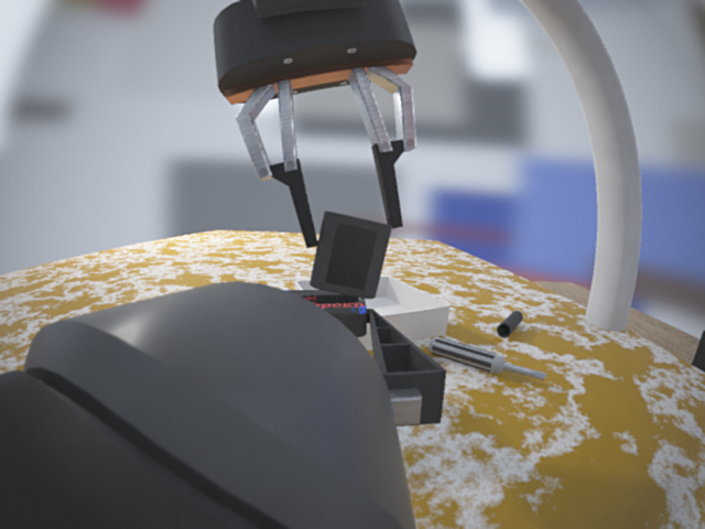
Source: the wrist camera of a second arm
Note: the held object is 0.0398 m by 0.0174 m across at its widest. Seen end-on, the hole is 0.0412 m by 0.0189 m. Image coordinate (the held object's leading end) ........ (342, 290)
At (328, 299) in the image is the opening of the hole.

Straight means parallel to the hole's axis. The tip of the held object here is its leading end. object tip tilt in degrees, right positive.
-13
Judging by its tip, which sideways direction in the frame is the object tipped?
Left
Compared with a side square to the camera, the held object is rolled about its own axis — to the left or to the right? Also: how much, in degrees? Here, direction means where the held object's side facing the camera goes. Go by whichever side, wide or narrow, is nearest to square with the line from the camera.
right, 5°
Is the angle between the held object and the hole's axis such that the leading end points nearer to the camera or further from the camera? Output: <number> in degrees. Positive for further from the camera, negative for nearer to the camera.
-1
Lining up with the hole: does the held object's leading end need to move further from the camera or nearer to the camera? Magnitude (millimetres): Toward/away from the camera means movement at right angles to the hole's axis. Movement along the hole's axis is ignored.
Hard to tell from this view: probably between 19.0 mm further and 29.0 mm further. A closer look or another angle would help.
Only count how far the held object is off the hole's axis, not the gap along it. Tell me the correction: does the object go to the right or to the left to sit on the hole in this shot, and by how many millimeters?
To the left, 8.8 millimeters
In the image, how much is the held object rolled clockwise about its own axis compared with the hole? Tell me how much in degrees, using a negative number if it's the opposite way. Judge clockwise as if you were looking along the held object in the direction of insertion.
-2
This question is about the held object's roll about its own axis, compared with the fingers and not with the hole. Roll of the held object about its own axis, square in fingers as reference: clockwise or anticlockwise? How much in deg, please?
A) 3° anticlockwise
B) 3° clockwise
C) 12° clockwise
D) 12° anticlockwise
B
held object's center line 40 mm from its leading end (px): (357, 224)
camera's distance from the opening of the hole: 19.0 cm
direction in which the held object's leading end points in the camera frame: [-0.22, 0.97, 0.14]
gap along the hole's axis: 12.3 mm
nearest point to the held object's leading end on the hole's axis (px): (328, 281)
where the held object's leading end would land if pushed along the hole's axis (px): (342, 310)
